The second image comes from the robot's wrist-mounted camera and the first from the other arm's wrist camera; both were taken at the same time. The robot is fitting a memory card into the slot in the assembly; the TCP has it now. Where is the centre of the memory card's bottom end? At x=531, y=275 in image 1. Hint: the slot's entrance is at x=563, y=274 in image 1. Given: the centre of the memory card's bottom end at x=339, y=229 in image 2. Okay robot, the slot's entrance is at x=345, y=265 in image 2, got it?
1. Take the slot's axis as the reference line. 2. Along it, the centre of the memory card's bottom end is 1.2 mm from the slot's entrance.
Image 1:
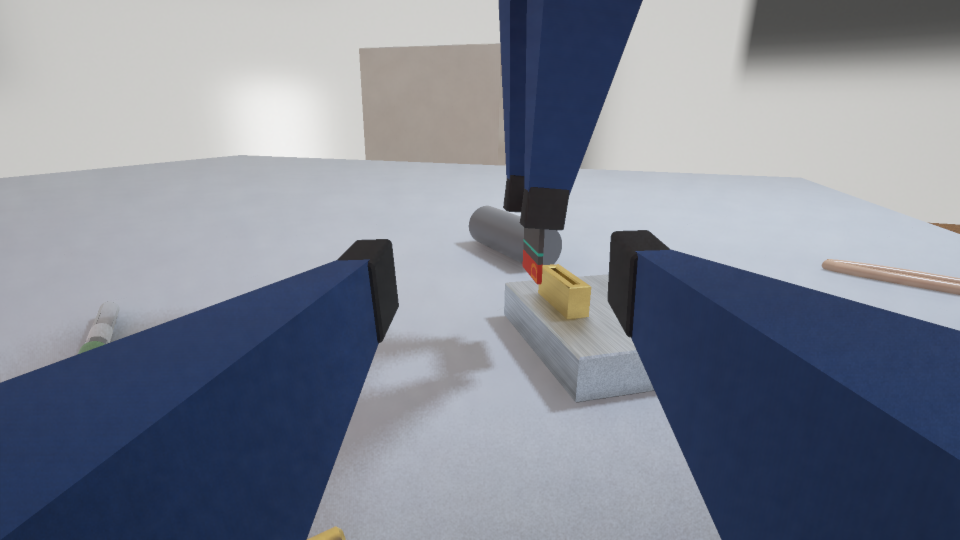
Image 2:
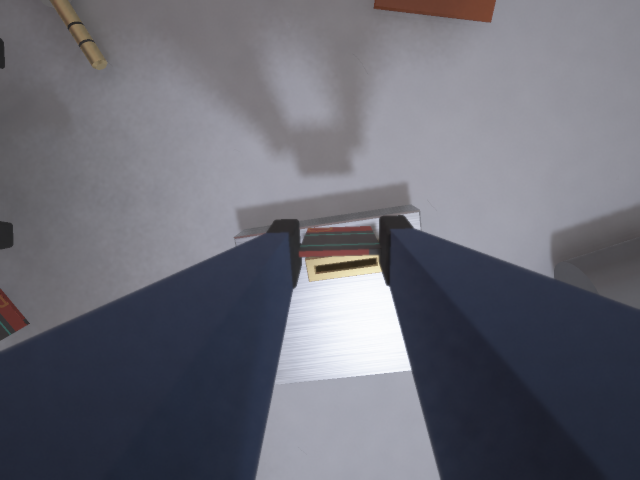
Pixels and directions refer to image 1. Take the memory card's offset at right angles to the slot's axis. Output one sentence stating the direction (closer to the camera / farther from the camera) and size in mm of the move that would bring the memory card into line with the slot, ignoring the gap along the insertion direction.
Move it 7 mm farther from the camera.
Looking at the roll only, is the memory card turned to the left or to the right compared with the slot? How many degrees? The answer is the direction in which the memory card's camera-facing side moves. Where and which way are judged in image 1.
7 deg left
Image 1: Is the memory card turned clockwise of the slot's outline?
Yes.
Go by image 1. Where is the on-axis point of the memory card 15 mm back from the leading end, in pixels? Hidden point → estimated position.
x=533, y=241
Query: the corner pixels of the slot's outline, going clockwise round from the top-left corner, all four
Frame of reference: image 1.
x=550, y=266, x=555, y=266, x=579, y=283, x=573, y=284
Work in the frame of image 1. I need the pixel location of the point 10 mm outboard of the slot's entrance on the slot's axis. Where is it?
x=565, y=253
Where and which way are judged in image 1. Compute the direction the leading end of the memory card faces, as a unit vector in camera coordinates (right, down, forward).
[-0.01, 0.95, 0.31]
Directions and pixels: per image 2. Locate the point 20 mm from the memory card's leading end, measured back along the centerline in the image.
x=339, y=242
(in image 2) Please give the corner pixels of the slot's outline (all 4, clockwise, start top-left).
x=315, y=266, x=375, y=258, x=376, y=264, x=316, y=272
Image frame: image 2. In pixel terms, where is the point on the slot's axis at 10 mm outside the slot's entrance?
x=346, y=274
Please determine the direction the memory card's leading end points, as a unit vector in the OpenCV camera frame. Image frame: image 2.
[0.05, -0.25, 0.97]
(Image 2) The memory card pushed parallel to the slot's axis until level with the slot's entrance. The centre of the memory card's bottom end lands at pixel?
x=339, y=228
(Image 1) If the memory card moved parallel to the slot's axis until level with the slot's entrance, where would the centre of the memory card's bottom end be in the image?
x=531, y=277
